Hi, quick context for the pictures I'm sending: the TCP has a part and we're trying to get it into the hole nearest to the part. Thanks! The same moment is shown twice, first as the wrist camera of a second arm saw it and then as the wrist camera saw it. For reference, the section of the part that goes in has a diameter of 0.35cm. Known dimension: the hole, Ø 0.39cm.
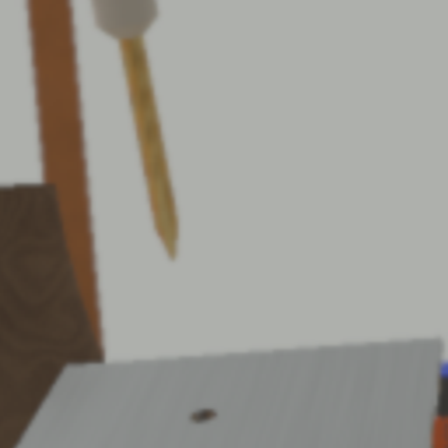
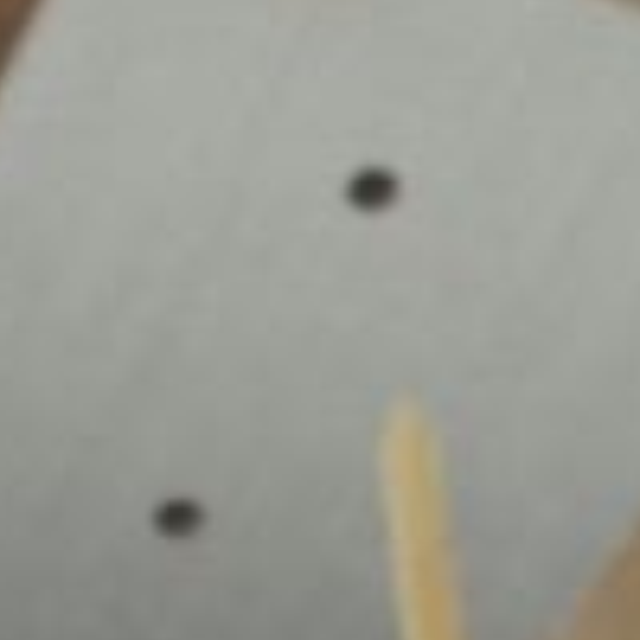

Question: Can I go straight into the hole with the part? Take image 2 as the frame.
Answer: Yes. It's lined up and straight, so slide it straight in.
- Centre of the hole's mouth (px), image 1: (203, 415)
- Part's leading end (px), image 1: (173, 260)
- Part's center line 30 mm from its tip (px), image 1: (133, 50)
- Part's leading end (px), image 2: (402, 398)
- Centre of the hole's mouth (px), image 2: (373, 190)
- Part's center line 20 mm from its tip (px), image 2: (430, 605)
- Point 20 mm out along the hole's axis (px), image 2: (396, 361)
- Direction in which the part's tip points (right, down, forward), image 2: [-0.12, -0.58, 0.80]
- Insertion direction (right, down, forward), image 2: [-0.12, -0.58, 0.80]
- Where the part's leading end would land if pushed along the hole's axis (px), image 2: (374, 189)
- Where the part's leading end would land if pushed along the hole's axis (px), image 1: (203, 415)
